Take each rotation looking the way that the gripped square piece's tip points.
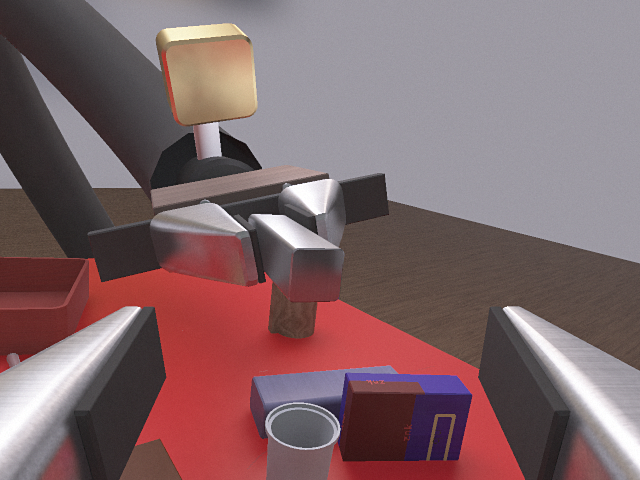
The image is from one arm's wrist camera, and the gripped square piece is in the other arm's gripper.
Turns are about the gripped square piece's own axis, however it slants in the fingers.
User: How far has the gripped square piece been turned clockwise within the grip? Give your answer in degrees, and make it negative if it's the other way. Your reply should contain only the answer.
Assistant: -15
